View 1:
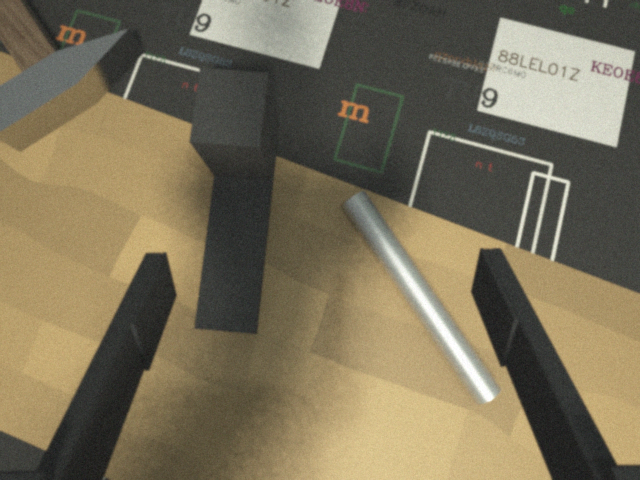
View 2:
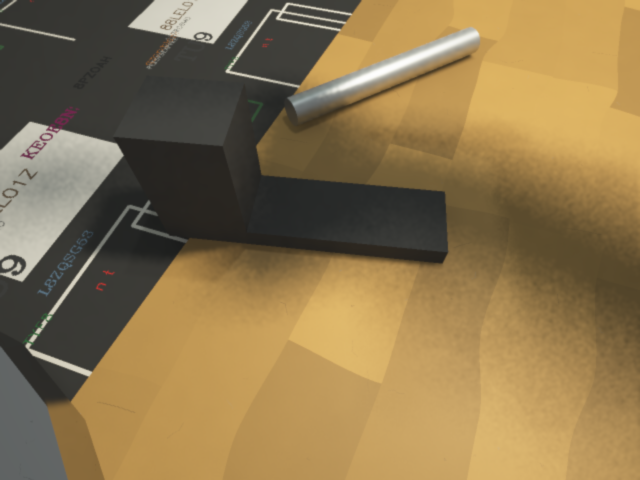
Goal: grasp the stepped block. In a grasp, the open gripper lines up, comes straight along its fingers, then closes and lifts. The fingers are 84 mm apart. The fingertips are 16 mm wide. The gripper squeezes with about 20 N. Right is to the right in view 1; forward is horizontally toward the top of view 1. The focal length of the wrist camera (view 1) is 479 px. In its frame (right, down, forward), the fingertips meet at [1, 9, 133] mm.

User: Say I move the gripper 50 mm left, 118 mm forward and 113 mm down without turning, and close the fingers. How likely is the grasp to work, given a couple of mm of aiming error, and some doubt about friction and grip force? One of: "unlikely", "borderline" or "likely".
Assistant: likely

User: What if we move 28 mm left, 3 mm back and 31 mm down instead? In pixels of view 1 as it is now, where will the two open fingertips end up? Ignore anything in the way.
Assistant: [117, 292] and [363, 289]

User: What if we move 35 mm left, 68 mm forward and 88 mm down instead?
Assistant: [163, 153] and [336, 151]
